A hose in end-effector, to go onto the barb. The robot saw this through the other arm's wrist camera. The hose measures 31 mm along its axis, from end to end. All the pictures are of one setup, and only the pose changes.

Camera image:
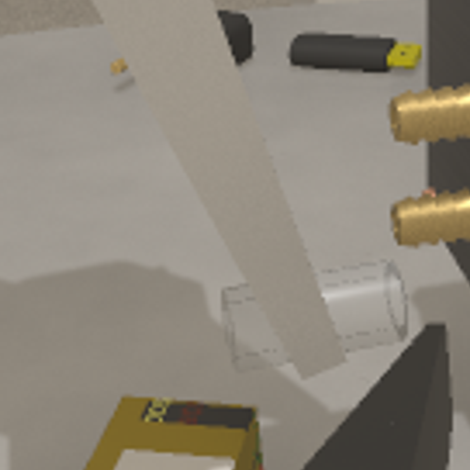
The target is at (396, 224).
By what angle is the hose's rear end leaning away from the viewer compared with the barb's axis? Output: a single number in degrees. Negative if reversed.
-2

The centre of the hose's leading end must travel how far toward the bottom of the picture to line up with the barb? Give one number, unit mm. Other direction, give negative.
-13.4
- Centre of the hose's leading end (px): (396, 300)
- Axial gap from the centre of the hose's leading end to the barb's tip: 0.5 mm

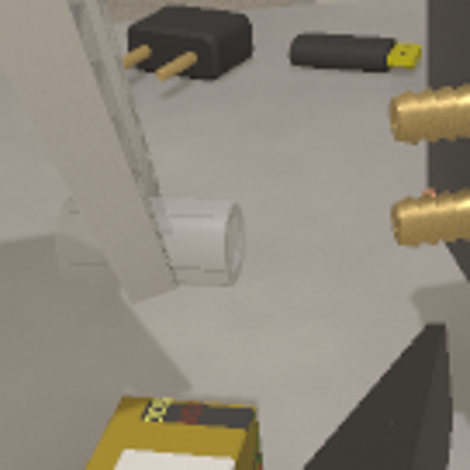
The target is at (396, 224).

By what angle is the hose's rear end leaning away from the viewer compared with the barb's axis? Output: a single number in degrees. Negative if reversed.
19

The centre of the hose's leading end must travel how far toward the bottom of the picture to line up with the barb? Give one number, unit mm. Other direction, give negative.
0.6
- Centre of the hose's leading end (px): (234, 243)
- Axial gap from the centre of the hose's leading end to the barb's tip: 28.0 mm

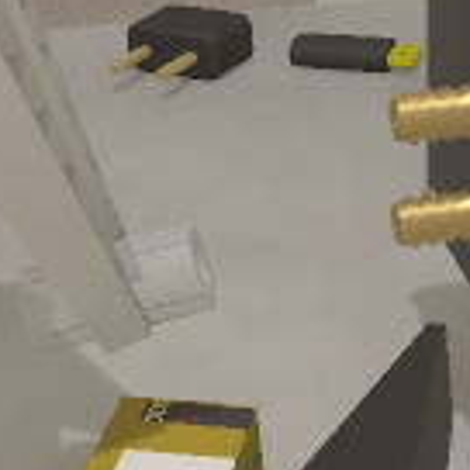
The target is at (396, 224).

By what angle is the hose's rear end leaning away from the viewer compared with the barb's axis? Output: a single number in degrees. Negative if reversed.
14

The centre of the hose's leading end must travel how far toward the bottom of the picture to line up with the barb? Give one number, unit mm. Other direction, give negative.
-2.3
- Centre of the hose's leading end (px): (202, 265)
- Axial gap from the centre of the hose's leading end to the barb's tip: 34.6 mm

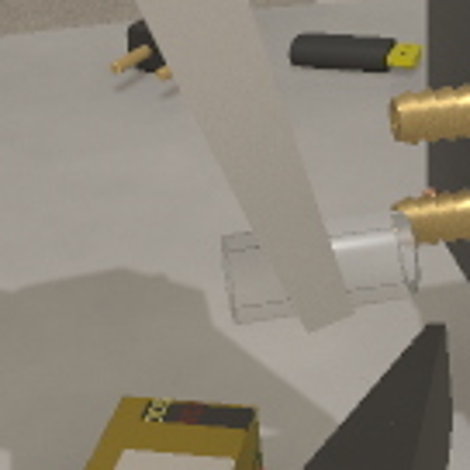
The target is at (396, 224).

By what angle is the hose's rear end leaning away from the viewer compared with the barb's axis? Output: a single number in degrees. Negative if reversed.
0

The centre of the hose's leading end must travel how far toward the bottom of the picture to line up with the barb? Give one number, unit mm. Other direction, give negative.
-5.3
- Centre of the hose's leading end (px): (407, 253)
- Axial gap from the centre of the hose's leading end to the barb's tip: 0.1 mm

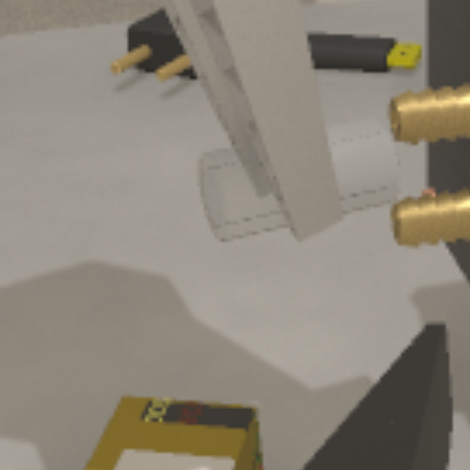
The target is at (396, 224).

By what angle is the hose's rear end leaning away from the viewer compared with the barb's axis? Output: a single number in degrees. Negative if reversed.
-10

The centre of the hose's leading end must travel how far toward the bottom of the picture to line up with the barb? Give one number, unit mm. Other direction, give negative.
11.2
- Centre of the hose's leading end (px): (381, 161)
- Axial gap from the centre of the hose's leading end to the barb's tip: 1.6 mm

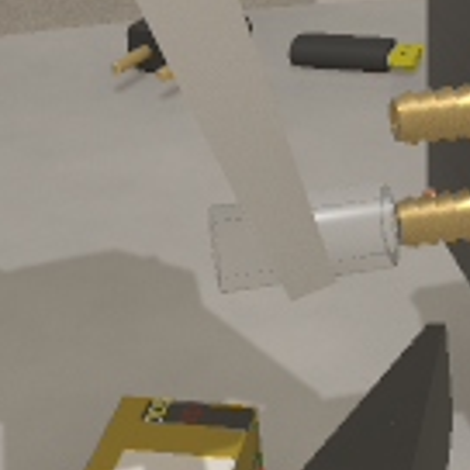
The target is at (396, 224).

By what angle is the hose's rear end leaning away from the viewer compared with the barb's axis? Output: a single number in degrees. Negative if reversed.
0

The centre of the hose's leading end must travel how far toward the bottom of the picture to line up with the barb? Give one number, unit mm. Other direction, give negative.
0.0
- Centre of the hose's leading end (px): (389, 225)
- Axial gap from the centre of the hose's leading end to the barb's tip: 1.2 mm

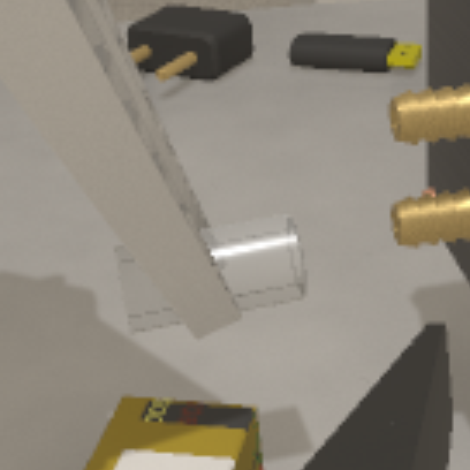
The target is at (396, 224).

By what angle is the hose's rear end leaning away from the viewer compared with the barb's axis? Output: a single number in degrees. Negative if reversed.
-1

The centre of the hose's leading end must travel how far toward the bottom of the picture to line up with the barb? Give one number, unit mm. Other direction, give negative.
-3.1
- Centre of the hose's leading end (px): (296, 256)
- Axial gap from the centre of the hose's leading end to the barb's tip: 18.0 mm

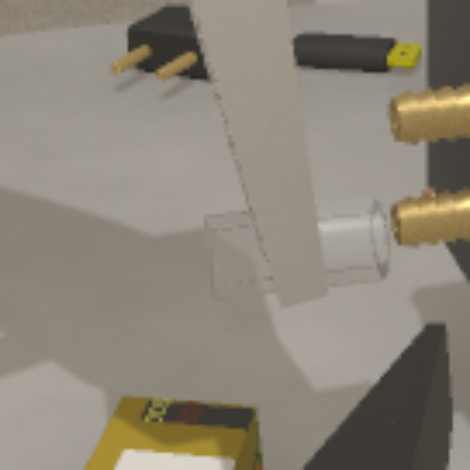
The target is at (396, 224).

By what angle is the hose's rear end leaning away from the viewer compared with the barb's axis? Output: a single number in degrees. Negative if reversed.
-1

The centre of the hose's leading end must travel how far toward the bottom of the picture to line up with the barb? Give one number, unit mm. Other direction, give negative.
-2.2
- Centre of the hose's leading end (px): (379, 239)
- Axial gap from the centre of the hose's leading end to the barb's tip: 2.0 mm
